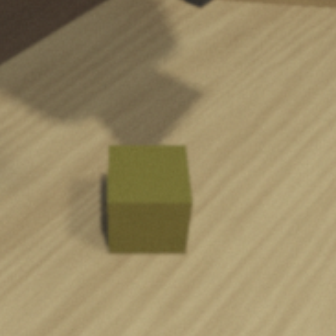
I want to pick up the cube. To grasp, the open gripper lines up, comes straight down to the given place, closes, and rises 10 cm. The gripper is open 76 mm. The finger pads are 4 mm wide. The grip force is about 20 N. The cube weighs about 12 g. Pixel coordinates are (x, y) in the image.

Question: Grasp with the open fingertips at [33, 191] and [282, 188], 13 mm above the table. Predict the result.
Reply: It's held firmly, and lifts cleanly.
